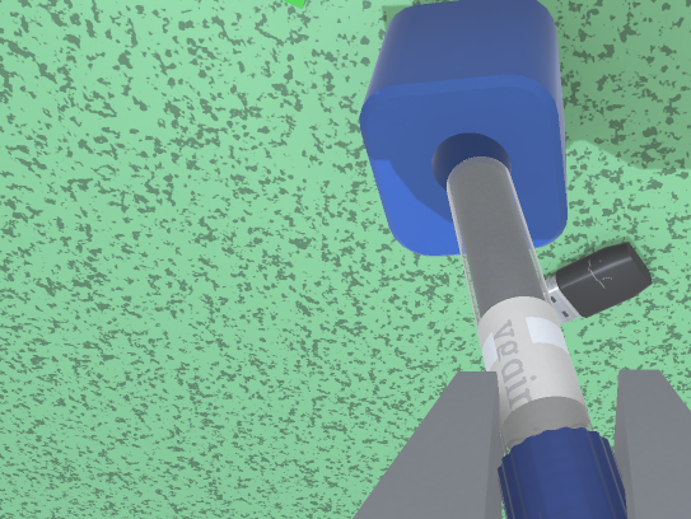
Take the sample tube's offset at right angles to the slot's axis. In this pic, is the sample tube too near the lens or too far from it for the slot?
Too near
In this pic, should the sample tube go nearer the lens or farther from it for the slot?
Farther
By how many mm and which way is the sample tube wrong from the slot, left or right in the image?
2 mm right
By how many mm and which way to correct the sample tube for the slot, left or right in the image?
2 mm left
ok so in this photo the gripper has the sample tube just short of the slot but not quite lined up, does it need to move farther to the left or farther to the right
farther to the left
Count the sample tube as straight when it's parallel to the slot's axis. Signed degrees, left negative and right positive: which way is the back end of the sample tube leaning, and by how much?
+12.0°
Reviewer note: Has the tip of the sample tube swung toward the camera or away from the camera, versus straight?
The tip has swung 2.2° away from the camera.
